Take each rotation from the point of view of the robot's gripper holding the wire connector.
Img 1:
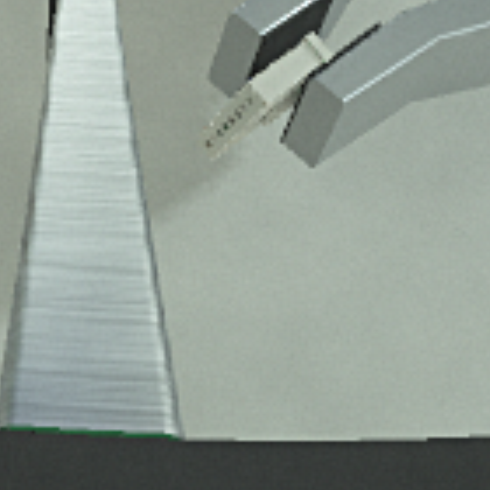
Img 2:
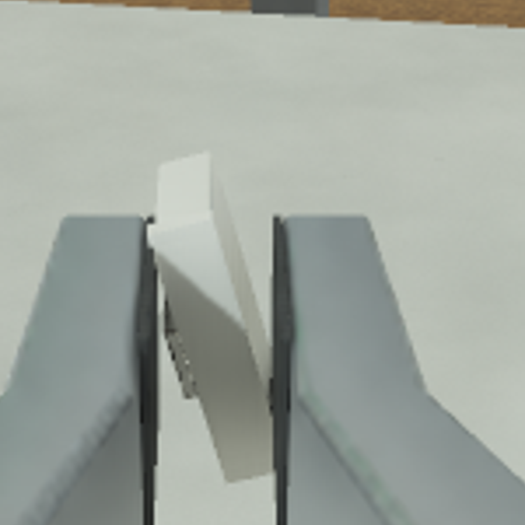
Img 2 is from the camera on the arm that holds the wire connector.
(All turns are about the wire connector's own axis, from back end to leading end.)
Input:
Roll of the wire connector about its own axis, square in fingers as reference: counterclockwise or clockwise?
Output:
Counterclockwise
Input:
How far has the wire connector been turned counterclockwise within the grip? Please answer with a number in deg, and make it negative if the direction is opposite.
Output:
15.2
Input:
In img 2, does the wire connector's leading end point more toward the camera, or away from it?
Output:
Away
